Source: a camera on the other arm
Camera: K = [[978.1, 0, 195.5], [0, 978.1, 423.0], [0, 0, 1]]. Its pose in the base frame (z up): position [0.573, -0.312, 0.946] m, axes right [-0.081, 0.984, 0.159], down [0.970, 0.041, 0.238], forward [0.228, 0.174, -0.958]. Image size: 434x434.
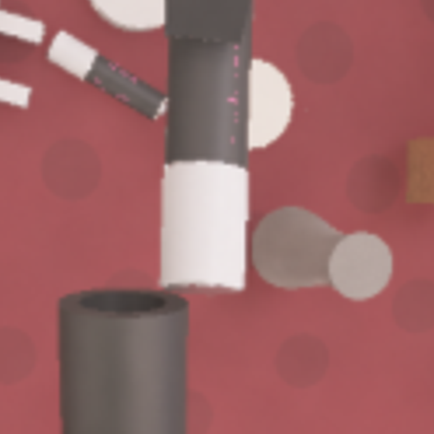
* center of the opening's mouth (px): (123,302)
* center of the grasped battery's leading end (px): (201,289)
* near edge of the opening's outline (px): (121,312)
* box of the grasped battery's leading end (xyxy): [161, 283, 241, 295]
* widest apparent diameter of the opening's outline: 88 px
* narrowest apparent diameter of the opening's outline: 20 px
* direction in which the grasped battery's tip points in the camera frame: [-0.03, 1.00, 0.00]
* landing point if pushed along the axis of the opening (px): (201,303)
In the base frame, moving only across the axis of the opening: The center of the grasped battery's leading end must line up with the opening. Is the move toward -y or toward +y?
-y
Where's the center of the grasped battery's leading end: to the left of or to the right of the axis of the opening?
right
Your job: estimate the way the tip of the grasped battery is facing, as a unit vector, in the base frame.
[0.97, 0.01, 0.23]
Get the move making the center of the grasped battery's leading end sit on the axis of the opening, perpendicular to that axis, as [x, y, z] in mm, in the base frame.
[0.6, -9.7, -1.6]
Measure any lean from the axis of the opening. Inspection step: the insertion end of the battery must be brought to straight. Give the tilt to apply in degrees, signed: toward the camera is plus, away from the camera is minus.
-20°
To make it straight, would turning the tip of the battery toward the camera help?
No
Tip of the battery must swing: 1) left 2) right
2
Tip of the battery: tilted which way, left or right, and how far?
2° to the left
